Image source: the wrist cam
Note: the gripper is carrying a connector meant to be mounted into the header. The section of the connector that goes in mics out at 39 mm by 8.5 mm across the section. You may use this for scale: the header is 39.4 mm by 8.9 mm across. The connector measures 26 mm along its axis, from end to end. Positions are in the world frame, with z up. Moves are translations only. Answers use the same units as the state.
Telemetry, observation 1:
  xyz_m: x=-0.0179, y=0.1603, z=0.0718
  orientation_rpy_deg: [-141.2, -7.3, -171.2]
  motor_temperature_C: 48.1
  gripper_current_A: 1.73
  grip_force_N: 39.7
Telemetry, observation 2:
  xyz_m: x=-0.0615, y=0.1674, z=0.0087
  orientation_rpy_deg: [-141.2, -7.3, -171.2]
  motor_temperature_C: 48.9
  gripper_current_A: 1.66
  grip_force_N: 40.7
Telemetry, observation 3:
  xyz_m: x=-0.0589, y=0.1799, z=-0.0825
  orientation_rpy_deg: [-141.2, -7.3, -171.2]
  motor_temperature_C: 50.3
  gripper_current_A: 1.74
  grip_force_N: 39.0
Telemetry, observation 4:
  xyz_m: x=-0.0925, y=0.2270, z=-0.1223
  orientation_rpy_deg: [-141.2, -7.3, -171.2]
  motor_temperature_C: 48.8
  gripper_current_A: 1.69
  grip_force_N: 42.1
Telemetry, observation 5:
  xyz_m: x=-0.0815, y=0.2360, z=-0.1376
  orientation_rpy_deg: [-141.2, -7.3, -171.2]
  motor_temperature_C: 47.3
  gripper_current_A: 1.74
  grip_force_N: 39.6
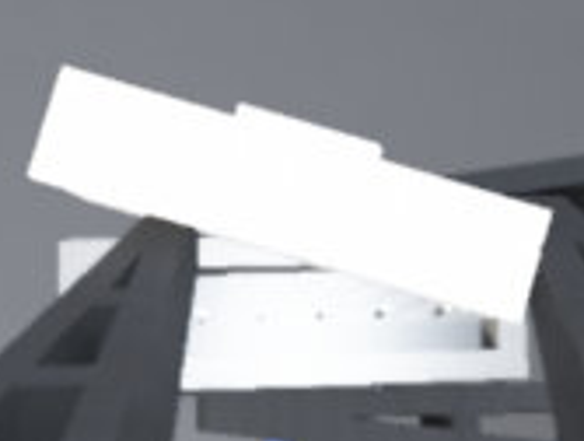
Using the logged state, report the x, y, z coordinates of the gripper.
x=-0.0815, y=0.2360, z=-0.1376
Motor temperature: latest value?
47.3 C
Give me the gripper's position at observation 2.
x=-0.0615, y=0.1674, z=0.0087
